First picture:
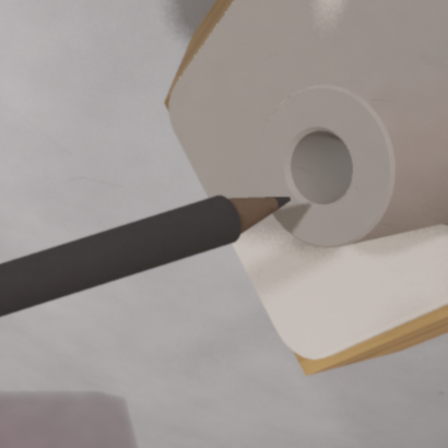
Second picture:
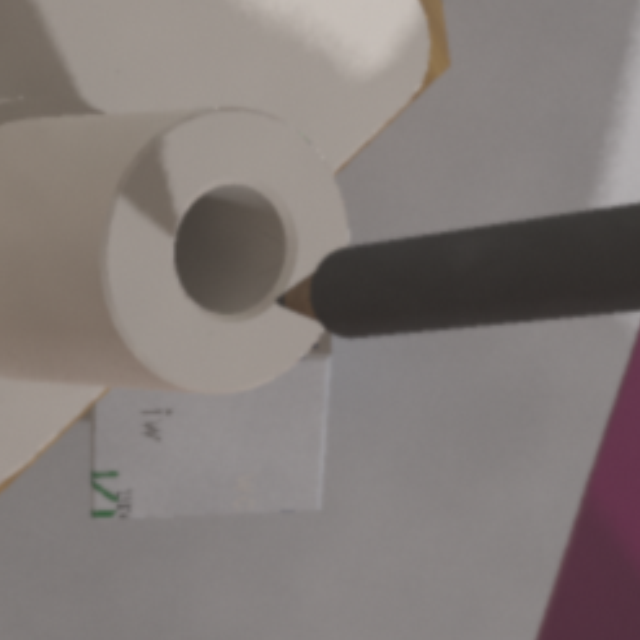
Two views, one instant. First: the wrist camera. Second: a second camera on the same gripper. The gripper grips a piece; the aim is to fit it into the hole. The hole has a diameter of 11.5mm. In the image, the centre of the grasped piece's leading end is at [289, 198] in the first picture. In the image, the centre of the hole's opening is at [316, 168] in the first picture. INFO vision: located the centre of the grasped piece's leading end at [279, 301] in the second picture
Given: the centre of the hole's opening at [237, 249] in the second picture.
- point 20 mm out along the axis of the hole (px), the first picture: [202, 191]
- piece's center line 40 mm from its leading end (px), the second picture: [605, 261]
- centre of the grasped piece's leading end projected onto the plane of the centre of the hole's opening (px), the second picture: [209, 299]
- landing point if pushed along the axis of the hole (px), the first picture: [339, 188]

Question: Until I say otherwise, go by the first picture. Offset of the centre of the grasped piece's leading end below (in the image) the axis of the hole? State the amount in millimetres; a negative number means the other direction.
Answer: 3.7

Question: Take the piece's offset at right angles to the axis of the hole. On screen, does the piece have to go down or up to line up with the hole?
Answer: Up

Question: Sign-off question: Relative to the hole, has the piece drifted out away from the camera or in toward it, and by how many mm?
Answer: In toward the camera, 3.4 mm

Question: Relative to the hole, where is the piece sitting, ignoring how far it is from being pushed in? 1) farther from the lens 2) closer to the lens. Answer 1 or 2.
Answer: 2

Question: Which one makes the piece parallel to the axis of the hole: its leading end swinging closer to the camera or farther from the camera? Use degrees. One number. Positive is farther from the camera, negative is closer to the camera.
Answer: 7

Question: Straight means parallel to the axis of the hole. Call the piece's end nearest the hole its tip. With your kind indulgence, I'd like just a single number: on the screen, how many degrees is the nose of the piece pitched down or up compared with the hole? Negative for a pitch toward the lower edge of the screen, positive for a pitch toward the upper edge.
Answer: +6°

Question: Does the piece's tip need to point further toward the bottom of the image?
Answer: Yes

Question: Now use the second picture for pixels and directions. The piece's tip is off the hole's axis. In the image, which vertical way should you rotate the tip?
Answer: Up

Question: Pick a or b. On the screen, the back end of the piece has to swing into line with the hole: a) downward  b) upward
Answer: a
